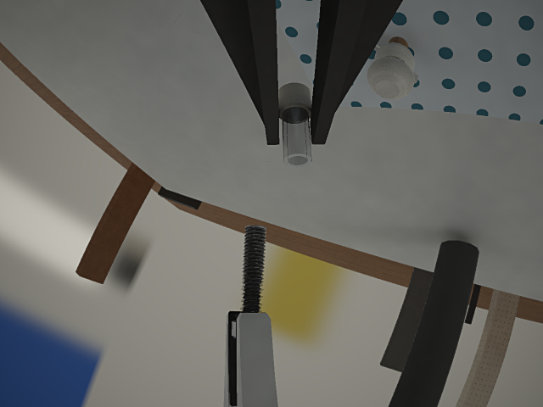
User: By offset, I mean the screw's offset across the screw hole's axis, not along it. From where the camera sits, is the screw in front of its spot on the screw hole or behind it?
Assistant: in front
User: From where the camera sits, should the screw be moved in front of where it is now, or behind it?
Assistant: behind
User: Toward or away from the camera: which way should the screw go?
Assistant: Away from the camera
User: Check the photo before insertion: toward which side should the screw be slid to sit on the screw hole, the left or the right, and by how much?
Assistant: The right, 12.6 mm
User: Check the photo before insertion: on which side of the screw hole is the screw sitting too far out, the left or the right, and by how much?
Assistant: The left, 12.6 mm
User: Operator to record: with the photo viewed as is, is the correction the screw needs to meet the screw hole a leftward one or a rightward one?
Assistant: Rightward
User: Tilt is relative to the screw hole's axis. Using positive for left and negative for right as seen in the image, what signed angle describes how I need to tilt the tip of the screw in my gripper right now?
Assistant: 3°
